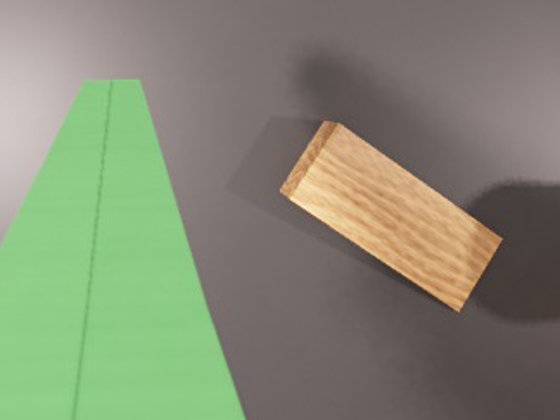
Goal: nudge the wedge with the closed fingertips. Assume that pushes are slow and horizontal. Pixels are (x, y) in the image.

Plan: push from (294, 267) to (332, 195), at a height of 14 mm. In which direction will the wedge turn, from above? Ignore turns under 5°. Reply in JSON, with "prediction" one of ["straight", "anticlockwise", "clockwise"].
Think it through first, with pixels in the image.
In the image, it goes mostly up.
The center of mass is at (372, 201). Projected to the push's height, it's at (376, 203).
The push's line passes left of the center of mass.
Pushing up, left of the center of mass, turns it clockwise.
Answer: {"prediction": "clockwise"}
